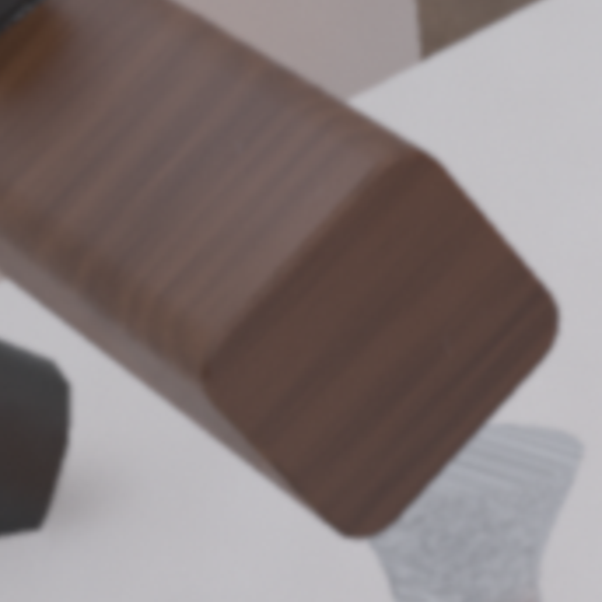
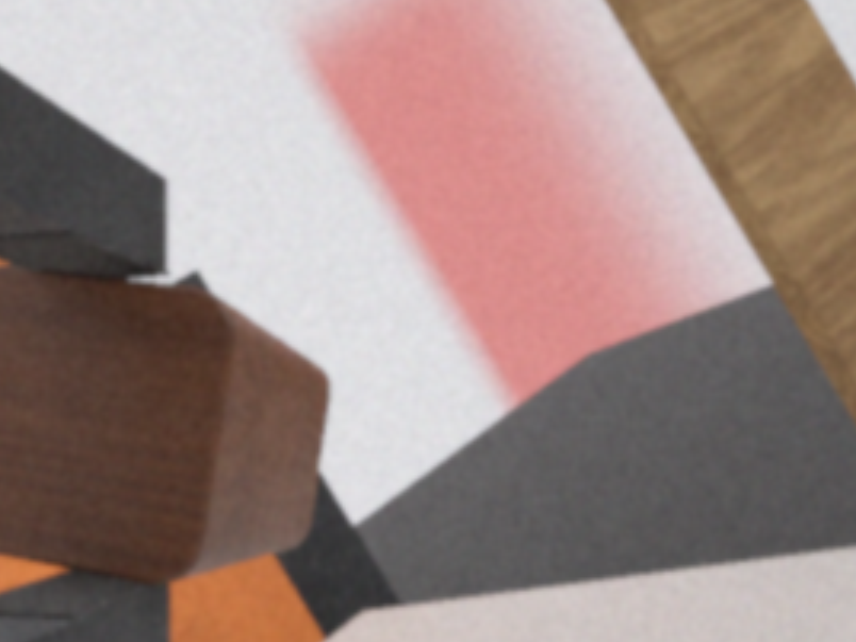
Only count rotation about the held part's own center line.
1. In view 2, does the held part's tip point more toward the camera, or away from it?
away
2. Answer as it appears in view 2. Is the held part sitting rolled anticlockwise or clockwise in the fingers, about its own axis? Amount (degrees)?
clockwise, 9°
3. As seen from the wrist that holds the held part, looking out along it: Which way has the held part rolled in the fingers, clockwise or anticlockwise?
clockwise
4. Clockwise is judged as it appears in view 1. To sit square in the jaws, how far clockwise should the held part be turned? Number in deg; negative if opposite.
9
